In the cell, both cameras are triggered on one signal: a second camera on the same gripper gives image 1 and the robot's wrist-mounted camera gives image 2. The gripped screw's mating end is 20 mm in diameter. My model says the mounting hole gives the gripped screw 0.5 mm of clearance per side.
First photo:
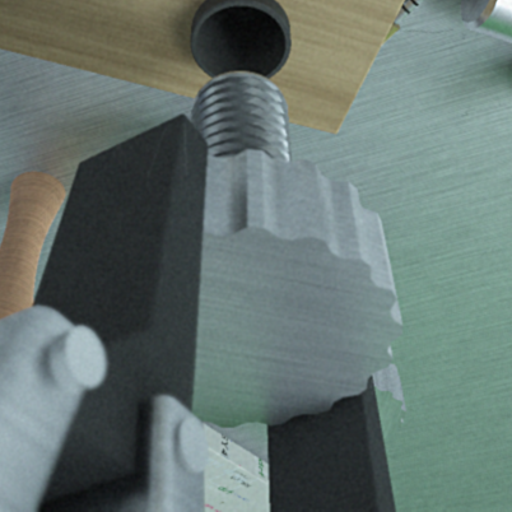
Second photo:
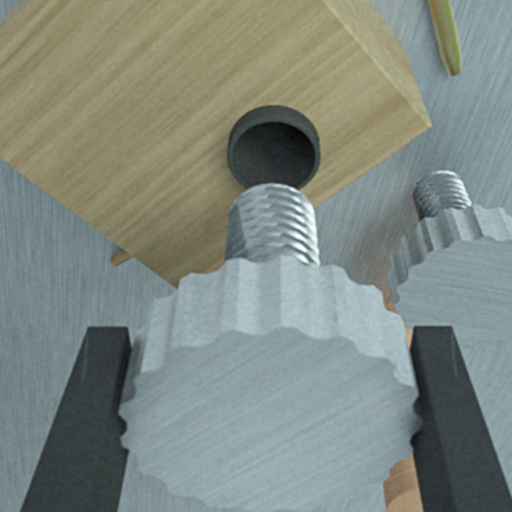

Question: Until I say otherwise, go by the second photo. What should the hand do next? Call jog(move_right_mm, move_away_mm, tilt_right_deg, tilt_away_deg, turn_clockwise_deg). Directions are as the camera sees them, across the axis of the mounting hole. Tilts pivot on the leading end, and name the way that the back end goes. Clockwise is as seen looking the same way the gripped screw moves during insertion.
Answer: jog(0.4, 0.0, 0, 0, 0)
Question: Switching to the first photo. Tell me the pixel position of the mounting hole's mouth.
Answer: [241, 45]
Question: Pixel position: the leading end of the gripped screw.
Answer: [239, 108]
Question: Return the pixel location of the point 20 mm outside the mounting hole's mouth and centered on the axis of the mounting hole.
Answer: [240, 95]
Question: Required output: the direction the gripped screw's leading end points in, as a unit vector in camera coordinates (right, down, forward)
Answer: [-0.04, -0.62, 0.78]
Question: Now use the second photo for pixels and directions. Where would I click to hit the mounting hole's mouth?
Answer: [274, 158]
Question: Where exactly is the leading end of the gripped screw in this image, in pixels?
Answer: [272, 217]
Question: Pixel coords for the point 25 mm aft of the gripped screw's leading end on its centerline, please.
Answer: [272, 294]
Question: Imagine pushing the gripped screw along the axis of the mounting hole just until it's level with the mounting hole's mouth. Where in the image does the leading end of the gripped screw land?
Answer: [272, 158]
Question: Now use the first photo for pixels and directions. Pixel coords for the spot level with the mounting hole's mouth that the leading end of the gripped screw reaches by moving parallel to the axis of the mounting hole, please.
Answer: [240, 44]
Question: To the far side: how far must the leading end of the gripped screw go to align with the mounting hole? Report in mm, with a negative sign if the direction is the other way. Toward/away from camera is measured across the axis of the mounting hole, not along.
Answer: 0.4
